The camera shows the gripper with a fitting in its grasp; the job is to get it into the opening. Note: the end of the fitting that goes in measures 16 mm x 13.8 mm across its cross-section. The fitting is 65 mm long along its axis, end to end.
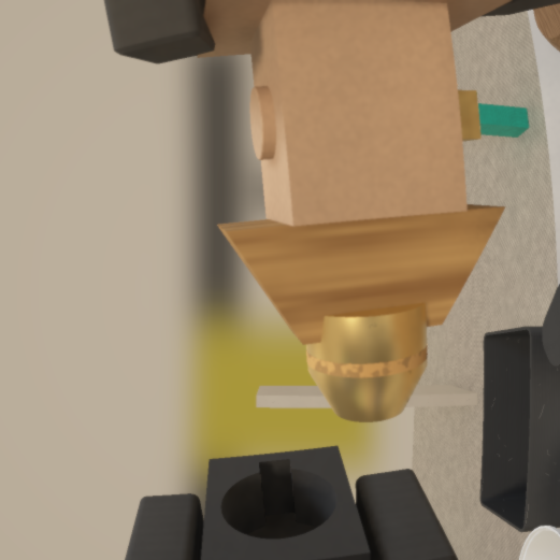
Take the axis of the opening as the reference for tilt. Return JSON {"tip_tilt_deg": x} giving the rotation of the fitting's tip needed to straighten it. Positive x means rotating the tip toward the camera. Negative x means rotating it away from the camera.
{"tip_tilt_deg": -5}
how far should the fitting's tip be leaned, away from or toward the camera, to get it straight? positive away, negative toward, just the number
+5°
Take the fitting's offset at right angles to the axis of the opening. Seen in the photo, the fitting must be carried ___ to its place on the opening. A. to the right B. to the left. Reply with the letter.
B
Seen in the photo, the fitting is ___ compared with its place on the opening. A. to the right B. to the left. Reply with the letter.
A
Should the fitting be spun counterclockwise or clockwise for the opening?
Clockwise
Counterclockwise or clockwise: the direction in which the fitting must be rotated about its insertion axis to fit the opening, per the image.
clockwise
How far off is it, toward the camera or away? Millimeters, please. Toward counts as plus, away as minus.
-2.0 mm
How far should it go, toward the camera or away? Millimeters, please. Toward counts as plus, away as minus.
+2.0 mm
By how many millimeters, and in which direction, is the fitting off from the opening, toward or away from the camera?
2.0 mm away from the camera
